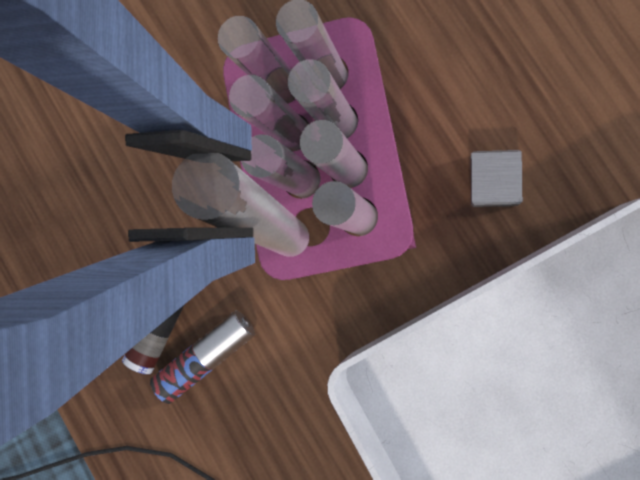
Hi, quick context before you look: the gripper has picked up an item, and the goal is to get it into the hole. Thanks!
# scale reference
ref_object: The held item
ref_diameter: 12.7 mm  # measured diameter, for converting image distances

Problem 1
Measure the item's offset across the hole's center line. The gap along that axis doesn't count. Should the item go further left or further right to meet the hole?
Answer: right
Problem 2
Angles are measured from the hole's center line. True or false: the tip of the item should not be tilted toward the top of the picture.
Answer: False
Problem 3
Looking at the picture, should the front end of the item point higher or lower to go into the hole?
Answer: higher
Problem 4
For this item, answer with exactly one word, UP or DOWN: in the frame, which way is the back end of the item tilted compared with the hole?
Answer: UP
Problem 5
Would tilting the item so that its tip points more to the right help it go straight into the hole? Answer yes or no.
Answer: yes
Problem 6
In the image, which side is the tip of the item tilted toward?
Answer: Left
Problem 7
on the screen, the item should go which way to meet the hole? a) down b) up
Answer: b
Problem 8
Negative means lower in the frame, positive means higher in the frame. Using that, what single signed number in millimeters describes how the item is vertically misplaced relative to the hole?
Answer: -5.2 mm
